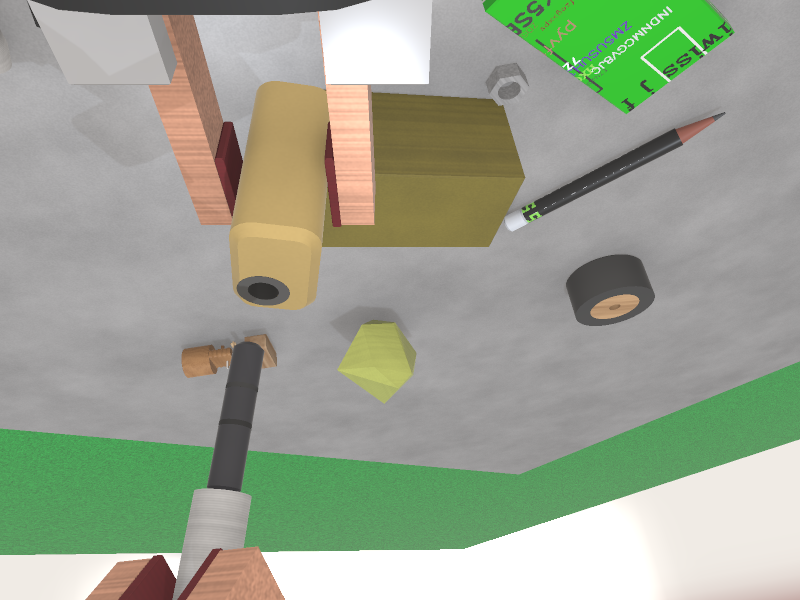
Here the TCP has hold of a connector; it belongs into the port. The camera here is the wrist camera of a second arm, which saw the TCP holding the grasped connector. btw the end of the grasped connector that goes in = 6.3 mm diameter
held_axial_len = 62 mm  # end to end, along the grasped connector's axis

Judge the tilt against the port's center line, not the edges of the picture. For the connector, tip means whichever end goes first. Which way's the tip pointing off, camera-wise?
Toward the camera.

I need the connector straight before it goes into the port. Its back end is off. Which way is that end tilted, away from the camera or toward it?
Away from the camera.

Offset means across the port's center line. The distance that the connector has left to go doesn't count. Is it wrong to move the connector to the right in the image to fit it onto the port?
No
